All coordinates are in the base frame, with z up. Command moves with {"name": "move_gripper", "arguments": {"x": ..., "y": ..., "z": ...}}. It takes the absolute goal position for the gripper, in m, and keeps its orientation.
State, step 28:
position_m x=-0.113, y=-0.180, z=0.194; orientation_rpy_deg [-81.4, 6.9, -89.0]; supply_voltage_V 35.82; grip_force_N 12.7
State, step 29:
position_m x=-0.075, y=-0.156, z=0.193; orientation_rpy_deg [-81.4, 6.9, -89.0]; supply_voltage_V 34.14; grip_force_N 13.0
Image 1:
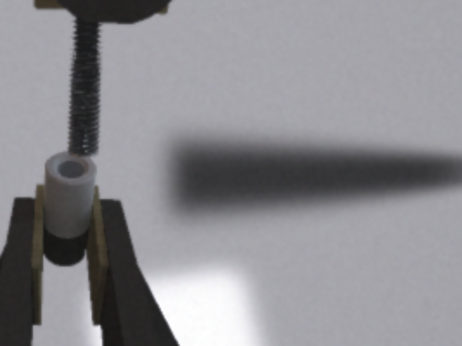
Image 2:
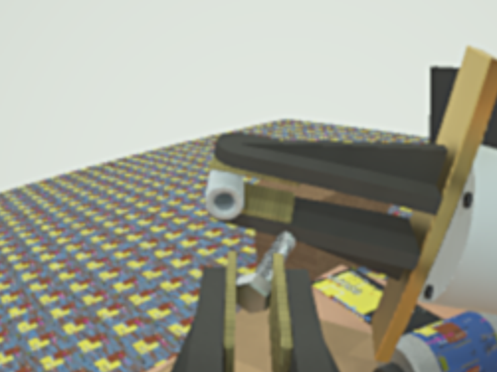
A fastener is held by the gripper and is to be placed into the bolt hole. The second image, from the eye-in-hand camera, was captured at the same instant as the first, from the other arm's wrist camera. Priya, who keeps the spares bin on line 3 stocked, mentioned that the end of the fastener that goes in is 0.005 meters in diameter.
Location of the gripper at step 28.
x=-0.113, y=-0.180, z=0.194
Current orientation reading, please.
[-81.4, 6.9, -89.0]
